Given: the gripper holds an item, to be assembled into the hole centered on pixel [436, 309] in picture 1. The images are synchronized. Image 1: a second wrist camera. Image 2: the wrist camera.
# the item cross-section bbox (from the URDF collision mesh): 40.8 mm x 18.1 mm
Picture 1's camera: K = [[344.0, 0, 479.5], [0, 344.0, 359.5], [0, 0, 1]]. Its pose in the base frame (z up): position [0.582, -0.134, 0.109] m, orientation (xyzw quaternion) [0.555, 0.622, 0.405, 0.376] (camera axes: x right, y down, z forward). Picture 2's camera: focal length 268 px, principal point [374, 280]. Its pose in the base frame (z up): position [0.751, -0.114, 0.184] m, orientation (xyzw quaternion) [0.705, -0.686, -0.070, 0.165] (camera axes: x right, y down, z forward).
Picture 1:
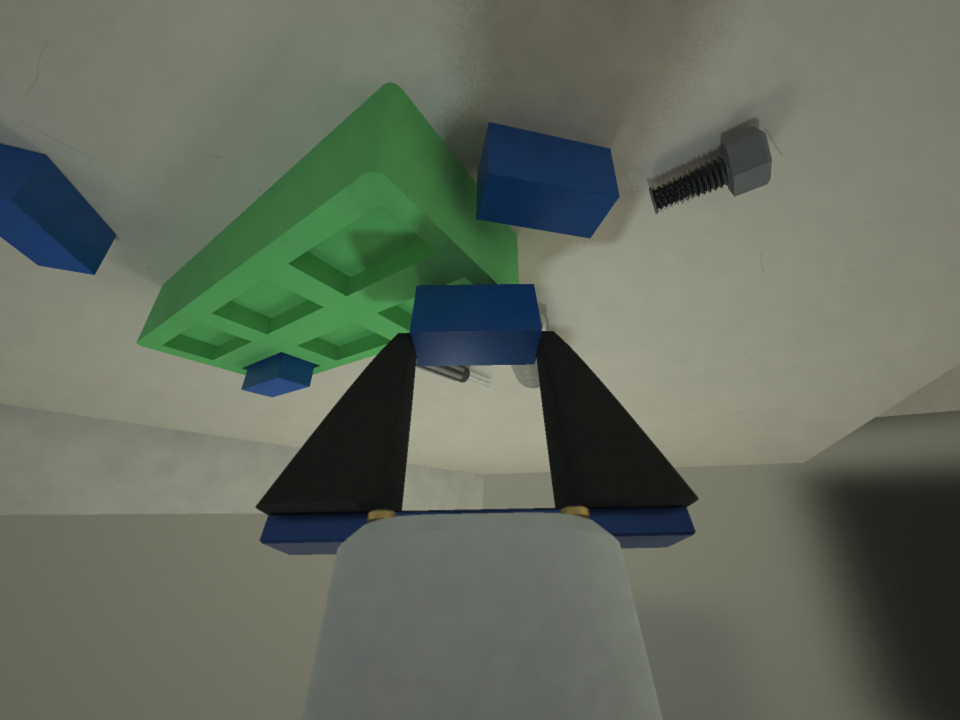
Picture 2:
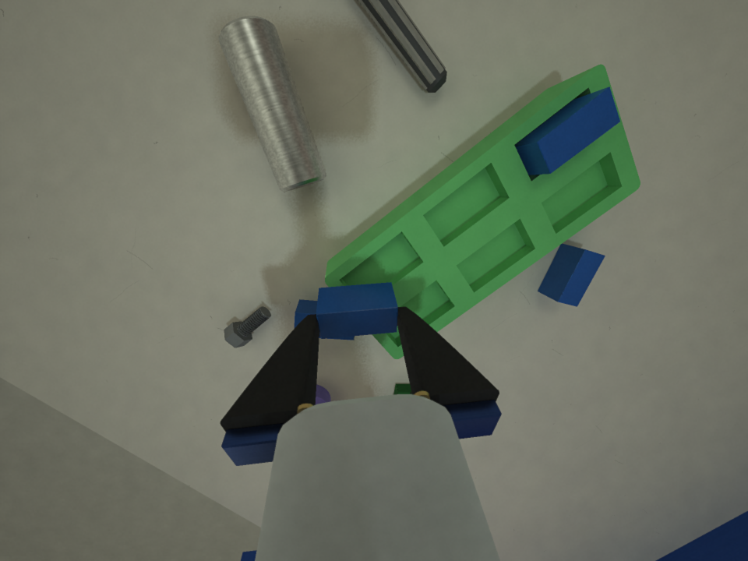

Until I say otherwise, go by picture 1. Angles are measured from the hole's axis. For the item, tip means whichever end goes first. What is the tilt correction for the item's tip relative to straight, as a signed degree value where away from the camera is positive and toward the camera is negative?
-16°

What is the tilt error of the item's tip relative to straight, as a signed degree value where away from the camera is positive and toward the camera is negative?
+16°

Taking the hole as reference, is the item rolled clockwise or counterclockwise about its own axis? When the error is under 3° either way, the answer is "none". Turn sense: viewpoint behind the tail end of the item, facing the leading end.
clockwise

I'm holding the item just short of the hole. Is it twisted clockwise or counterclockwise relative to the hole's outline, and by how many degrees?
Clockwise, 34 degrees.

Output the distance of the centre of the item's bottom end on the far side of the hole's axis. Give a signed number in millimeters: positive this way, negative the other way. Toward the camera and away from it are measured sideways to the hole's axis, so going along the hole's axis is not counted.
-14.5

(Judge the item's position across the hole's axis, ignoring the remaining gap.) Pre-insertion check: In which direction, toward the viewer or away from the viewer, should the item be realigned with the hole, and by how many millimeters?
Away from the viewer, 14.5 mm

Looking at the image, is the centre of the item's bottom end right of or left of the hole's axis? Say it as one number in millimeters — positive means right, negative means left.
15.0

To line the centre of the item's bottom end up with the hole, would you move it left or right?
left
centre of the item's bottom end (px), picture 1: [475, 303]
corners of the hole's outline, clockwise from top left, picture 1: [376, 313], [465, 276], [499, 306], [415, 334]
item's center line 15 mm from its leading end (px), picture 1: [476, 333]
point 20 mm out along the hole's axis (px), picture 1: [433, 354]
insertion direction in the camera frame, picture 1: [0.02, -0.92, 0.39]
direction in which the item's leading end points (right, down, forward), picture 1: [-0.02, -0.78, 0.62]
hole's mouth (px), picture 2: [381, 270]
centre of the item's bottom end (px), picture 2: [356, 297]
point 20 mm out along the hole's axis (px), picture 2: [387, 282]
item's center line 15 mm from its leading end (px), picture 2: [357, 314]
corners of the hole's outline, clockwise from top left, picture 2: [339, 280], [401, 231], [423, 262], [363, 307]
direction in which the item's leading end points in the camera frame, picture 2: [-0.10, -0.57, 0.81]
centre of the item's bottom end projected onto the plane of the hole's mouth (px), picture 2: [355, 294]
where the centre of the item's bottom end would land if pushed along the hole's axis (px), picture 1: [475, 292]

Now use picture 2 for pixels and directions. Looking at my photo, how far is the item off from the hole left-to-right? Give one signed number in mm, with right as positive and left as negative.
-18.8 mm

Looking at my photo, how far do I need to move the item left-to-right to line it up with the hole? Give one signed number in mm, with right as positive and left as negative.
+18.8 mm
